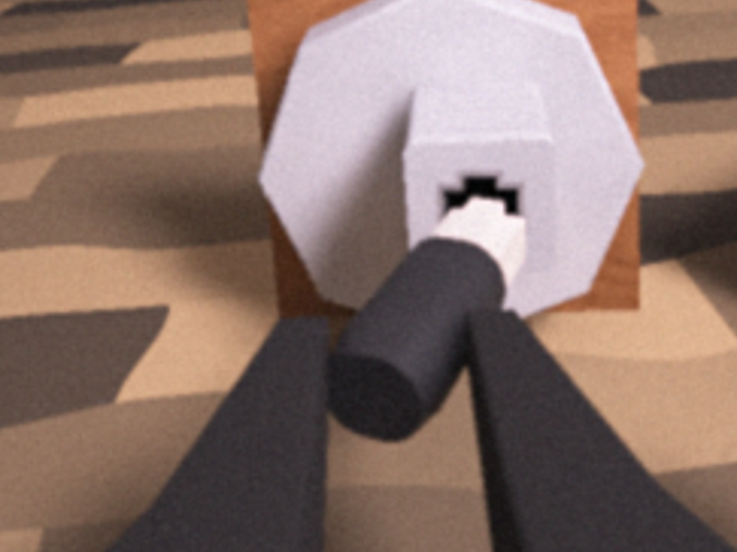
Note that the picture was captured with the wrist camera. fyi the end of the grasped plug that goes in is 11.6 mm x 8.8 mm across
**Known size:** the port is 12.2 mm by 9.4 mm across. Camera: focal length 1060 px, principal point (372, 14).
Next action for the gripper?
Tilt the grasped plug's back end 20.0 degrees to the right, pivoting on its tip. Move the grasped plug 1 mm to the left. Then slide it straight in.
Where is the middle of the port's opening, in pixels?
(481, 208)
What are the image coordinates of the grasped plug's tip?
(489, 232)
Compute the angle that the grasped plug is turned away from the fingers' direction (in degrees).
24.3
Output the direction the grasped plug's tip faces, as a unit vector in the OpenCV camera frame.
[0.41, -0.26, 0.88]
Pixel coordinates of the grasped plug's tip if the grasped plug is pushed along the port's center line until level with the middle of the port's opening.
(487, 206)
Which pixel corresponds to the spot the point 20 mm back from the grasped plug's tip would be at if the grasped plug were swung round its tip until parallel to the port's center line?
(494, 296)
